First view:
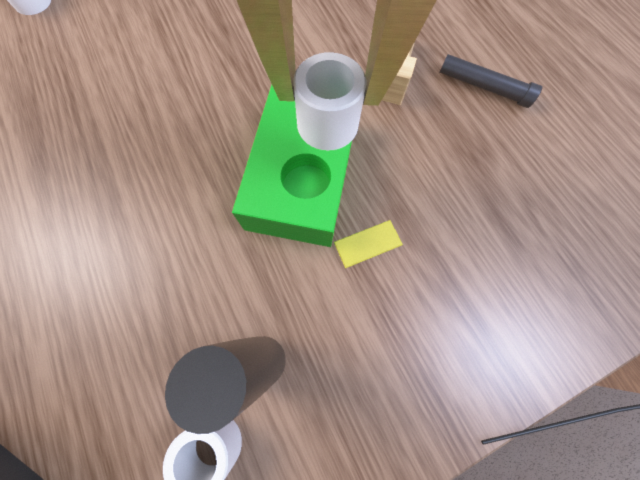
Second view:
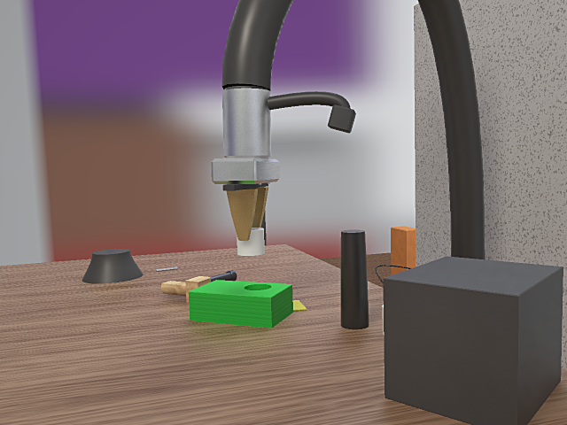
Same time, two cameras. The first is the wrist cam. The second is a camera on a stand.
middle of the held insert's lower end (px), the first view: (327, 124)
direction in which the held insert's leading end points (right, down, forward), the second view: [0.03, 0.99, 0.10]
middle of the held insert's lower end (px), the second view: (251, 253)
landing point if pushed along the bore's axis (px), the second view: (252, 284)
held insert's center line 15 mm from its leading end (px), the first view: (328, 102)
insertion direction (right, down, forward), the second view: [0.03, 0.99, 0.10]
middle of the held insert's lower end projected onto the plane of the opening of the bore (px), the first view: (325, 162)
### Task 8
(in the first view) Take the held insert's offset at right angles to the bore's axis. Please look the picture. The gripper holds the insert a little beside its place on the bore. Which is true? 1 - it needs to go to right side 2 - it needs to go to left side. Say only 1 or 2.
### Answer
2
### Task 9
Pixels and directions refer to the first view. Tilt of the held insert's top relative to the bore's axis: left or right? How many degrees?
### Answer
0°
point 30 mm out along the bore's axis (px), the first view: (303, 146)
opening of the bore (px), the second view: (257, 287)
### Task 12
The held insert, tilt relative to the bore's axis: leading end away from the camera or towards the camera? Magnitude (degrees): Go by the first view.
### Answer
0°
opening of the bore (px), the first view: (305, 175)
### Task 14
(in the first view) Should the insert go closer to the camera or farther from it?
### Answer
Closer
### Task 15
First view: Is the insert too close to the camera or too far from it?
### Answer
Too far
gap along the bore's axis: 35.3 mm
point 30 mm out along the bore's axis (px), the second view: (256, 260)
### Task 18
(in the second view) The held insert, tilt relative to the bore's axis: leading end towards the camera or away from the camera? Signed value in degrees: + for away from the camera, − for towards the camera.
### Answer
0
